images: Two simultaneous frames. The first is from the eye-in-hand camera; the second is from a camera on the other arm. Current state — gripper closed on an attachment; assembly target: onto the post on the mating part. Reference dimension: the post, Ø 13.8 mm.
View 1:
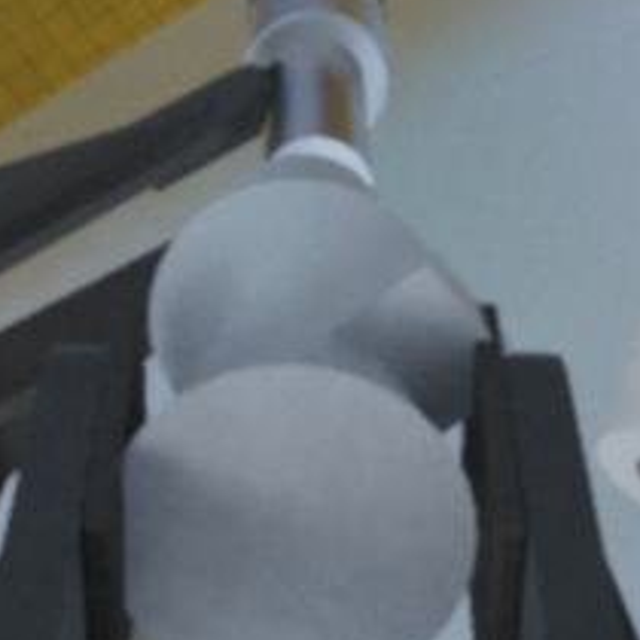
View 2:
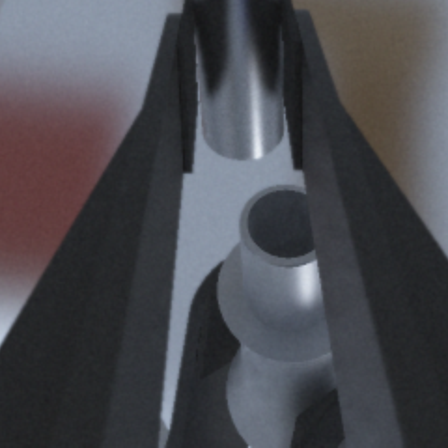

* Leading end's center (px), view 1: [302, 232]
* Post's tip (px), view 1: [315, 190]
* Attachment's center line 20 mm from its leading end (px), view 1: [298, 333]
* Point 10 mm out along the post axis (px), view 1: [315, 229]
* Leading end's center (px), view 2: [286, 222]
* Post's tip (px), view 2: [243, 128]
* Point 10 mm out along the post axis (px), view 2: [245, 173]
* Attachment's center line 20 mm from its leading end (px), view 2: [289, 294]
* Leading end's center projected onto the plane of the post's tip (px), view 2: [284, 112]
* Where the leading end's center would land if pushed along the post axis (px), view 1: [304, 129]
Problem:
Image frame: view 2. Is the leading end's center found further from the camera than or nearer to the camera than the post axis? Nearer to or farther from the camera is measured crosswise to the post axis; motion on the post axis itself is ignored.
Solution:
Further
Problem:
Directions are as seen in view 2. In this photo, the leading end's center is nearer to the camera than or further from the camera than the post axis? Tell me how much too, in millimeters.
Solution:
Further, 3.5 mm
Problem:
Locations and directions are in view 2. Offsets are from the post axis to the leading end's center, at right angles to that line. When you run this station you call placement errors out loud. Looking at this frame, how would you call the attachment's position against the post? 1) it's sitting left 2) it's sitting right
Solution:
2
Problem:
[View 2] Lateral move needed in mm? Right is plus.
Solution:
-7.1 mm
